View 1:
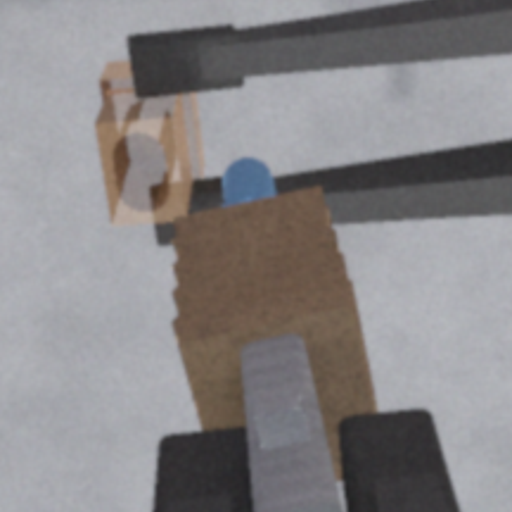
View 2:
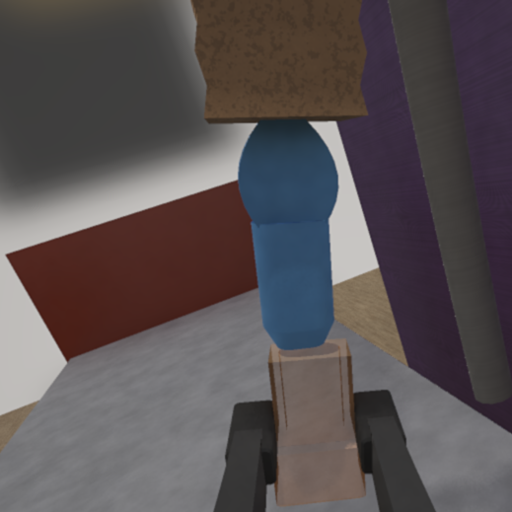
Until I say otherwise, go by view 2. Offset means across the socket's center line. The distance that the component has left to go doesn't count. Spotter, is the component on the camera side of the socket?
Yes

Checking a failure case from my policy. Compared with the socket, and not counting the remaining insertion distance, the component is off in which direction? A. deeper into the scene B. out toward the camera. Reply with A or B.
B

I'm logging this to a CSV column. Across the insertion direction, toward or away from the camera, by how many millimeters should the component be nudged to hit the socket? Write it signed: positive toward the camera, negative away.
-17.0

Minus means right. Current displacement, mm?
1.5 mm

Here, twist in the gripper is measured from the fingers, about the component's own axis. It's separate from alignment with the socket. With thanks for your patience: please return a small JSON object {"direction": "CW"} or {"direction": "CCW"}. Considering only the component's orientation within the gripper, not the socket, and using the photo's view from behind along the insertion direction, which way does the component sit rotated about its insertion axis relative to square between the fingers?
{"direction": "CCW"}

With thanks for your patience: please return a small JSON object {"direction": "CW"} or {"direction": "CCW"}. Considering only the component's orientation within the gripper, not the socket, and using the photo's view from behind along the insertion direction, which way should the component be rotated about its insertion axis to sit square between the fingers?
{"direction": "CW"}

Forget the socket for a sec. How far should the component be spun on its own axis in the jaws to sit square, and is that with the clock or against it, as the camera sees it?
7 degrees with the clock

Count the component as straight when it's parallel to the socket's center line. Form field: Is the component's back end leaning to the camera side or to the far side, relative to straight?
The back end leans 4° to the camera side.

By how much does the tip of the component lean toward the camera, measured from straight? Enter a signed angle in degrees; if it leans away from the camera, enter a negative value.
-4°

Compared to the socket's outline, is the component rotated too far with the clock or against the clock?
against

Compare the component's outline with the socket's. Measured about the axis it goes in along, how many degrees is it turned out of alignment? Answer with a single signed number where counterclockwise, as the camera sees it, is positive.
+7 degrees

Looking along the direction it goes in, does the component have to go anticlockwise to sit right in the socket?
No
